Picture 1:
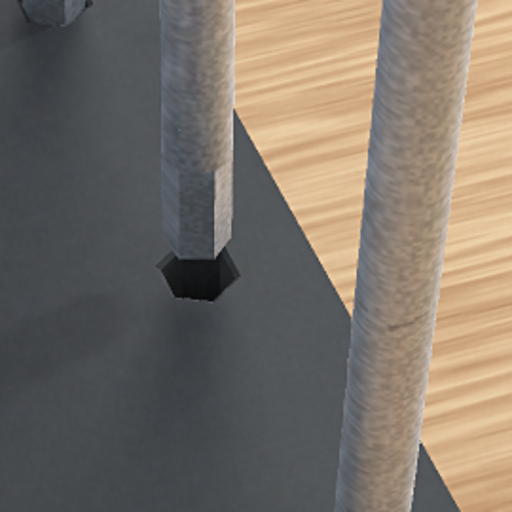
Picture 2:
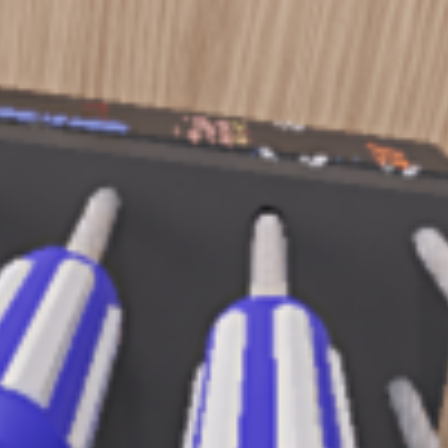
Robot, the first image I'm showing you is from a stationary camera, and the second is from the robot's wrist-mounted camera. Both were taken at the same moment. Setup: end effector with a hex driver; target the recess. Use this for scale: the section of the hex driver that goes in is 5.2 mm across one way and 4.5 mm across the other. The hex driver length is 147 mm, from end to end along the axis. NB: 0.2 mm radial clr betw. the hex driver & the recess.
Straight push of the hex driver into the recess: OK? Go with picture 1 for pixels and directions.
No. Twist the hex driver 7° clockwise, as seen from its tail end. Then push it straight in.
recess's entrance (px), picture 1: [198, 271]
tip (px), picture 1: [196, 239]
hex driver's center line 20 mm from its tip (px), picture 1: [197, 49]
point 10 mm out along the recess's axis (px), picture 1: [200, 185]
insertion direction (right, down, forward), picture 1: [-0.02, 0.57, 0.82]
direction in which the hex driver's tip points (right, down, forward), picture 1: [0.00, 0.60, 0.80]
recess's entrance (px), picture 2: [268, 222]
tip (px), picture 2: [268, 226]
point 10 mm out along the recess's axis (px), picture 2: [270, 232]
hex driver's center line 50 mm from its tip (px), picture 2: [268, 290]
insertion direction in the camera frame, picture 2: [-0.04, -0.42, 0.91]
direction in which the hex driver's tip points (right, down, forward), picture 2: [0.00, -0.42, 0.91]
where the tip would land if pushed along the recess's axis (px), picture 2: [268, 223]
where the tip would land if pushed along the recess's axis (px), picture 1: [195, 270]
